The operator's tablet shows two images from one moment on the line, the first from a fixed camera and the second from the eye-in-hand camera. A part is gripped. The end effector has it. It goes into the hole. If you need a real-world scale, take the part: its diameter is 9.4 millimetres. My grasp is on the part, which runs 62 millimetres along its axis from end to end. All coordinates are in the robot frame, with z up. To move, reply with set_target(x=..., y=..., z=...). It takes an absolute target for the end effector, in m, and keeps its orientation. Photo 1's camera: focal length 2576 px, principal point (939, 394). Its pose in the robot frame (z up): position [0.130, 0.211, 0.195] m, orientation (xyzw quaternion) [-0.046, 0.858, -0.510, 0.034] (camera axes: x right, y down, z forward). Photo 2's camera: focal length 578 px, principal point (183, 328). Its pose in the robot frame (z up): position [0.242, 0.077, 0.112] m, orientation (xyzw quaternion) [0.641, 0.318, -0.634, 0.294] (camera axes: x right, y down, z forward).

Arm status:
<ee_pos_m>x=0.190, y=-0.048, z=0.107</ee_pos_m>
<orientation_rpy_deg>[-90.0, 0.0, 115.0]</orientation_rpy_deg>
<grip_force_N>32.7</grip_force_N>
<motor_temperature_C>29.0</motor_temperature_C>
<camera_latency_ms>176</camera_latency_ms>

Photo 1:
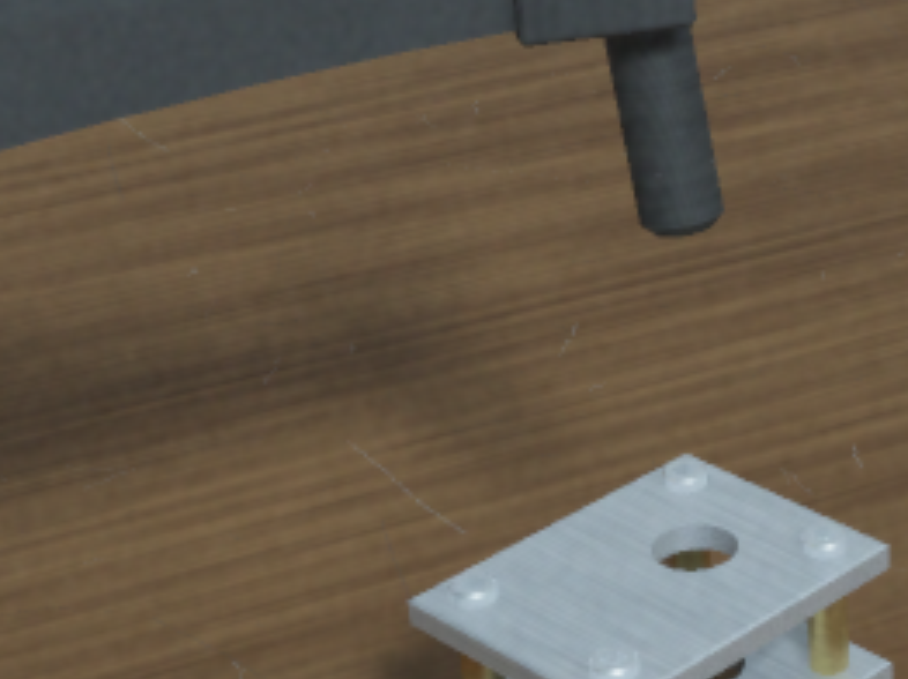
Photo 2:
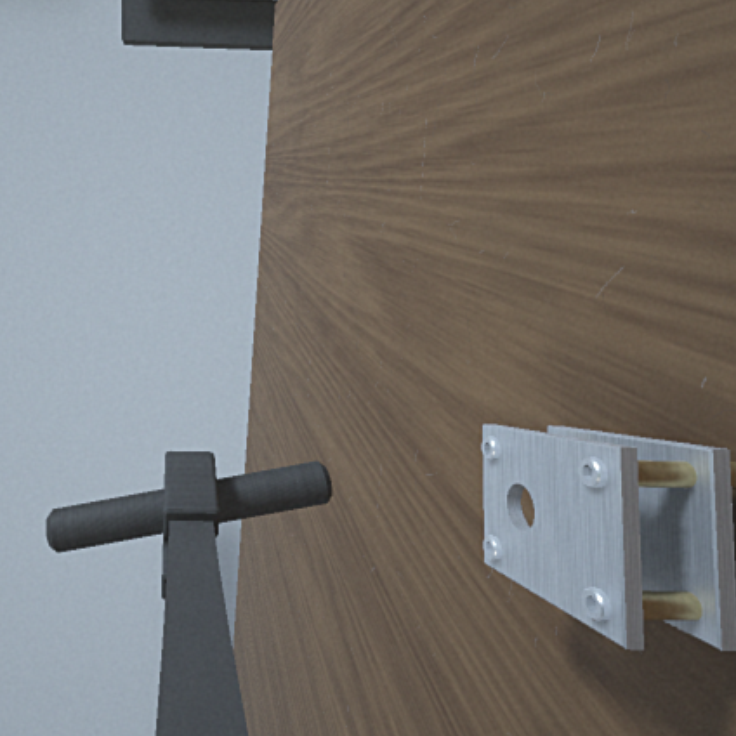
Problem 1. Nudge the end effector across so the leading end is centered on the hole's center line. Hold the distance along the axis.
set_target(x=0.193, y=-0.054, z=0.107)
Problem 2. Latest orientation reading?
[-90.0, 0.0, 115.0]
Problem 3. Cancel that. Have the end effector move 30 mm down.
set_target(x=0.190, y=-0.048, z=0.077)
